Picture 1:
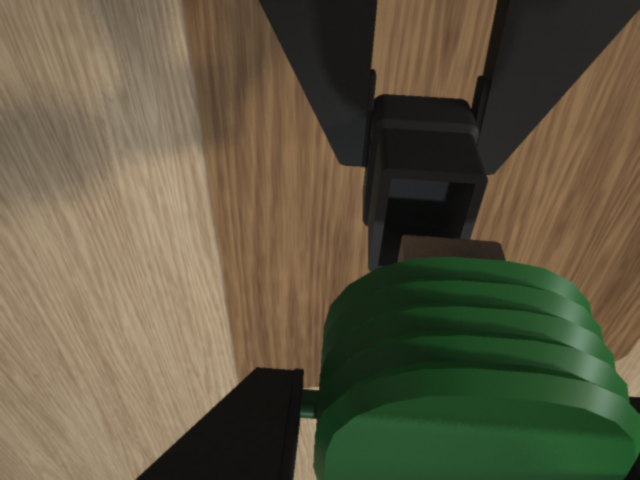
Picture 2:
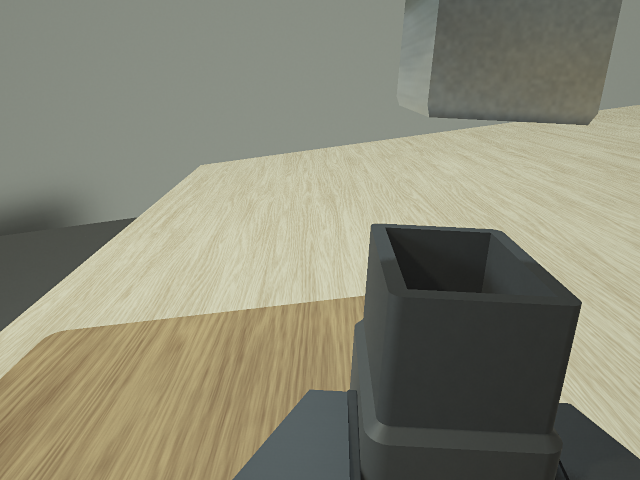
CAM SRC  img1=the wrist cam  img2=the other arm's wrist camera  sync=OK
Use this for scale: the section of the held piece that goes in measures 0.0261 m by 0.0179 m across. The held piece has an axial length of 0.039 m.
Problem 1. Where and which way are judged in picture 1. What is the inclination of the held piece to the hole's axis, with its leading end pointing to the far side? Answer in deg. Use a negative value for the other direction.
0
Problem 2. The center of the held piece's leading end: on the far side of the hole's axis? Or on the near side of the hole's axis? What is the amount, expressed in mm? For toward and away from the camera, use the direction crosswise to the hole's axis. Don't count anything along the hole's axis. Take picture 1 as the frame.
Near side, 2 mm
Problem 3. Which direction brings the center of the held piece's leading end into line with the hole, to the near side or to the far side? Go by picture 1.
Far side
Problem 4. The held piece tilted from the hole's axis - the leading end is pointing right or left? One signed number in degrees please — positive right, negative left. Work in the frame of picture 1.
0
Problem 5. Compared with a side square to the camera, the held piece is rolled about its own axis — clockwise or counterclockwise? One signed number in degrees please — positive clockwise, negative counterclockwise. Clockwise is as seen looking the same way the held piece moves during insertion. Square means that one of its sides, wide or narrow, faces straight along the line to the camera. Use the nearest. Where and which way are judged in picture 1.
16
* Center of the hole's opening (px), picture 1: (423, 228)
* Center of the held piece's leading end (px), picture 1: (436, 284)
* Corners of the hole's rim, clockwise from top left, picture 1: (391, 178), (475, 183), (450, 271), (377, 265)
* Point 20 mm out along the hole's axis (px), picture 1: (431, 289)
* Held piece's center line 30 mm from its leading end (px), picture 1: (457, 423)
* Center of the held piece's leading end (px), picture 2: (476, 113)
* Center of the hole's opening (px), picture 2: (456, 256)
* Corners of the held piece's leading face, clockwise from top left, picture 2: (399, 105), (509, 110), (588, 125), (429, 117)
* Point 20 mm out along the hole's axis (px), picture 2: (475, 117)
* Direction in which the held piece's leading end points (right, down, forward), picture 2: [-0.05, 0.95, 0.31]
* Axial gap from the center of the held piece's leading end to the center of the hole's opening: 21 mm
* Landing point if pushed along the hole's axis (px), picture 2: (455, 260)
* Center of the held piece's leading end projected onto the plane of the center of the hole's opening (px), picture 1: (427, 221)
